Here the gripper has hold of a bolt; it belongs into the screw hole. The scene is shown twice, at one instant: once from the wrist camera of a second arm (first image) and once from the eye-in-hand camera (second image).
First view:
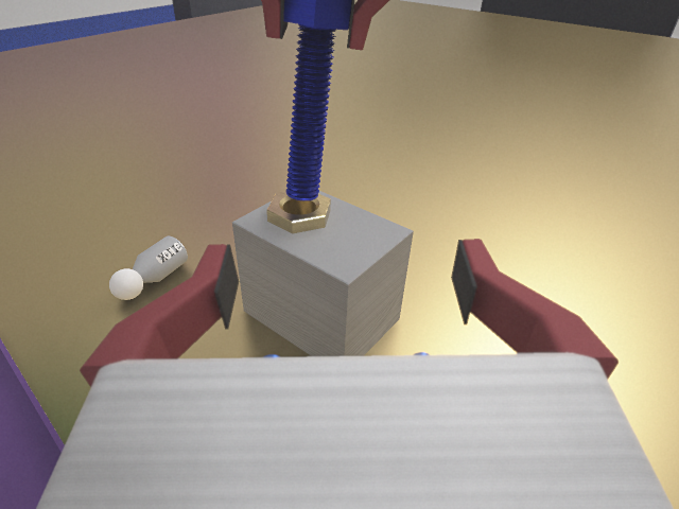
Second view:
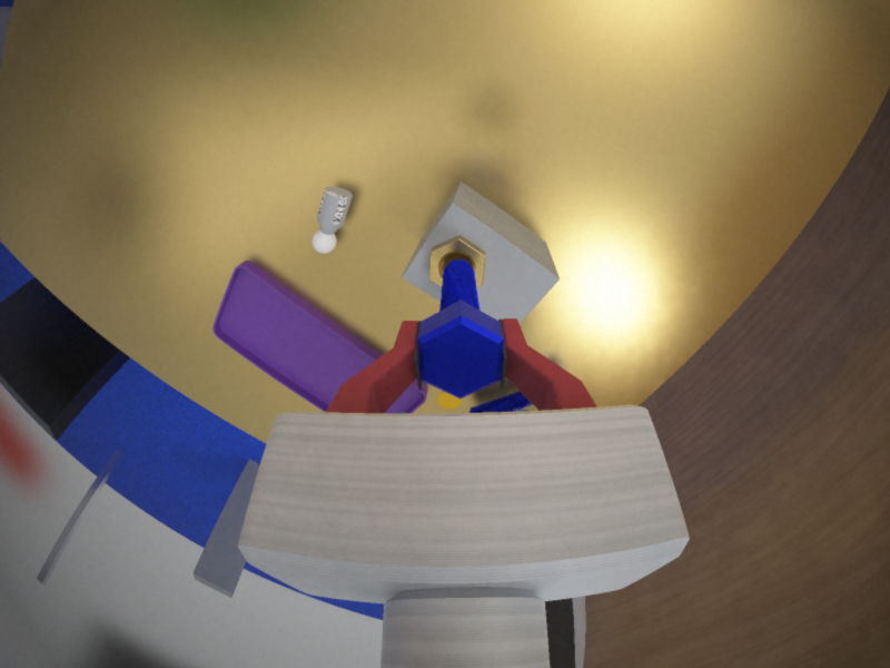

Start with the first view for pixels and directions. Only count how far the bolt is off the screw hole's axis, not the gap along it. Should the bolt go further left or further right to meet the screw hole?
left
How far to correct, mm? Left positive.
1.8 mm
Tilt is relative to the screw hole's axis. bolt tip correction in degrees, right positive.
6
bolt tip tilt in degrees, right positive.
-6
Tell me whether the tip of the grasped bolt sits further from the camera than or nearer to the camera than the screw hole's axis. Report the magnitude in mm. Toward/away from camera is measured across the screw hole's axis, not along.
1.1 mm nearer
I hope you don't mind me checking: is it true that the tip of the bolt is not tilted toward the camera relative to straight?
No
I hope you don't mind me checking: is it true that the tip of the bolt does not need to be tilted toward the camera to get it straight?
Yes
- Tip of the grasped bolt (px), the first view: [302, 194]
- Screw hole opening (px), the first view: [299, 203]
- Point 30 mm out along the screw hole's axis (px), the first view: [298, 158]
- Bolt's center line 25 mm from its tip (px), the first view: [305, 154]
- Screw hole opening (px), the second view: [456, 268]
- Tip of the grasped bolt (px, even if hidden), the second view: [458, 274]
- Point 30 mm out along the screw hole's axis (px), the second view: [452, 289]
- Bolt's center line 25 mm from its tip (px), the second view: [459, 287]
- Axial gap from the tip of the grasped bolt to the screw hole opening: 7.0 mm
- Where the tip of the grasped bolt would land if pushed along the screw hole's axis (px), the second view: [459, 269]
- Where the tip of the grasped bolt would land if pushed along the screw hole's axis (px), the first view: [302, 204]
